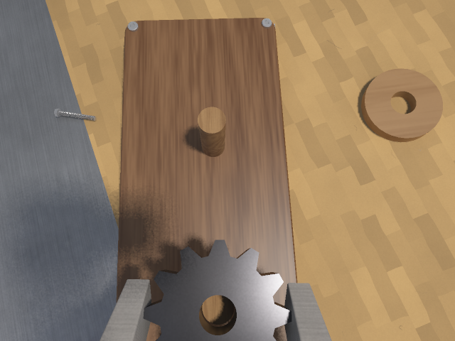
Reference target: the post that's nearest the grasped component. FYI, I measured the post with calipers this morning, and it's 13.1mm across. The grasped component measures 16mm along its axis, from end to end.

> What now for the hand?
It's lined up and straight, so guide it straight on.
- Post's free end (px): (218, 307)
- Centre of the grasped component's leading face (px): (218, 308)
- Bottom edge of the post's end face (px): (218, 324)
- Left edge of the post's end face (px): (202, 307)
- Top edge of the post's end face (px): (218, 290)
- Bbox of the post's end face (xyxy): [202, 290, 234, 324]
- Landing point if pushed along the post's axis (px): (218, 307)
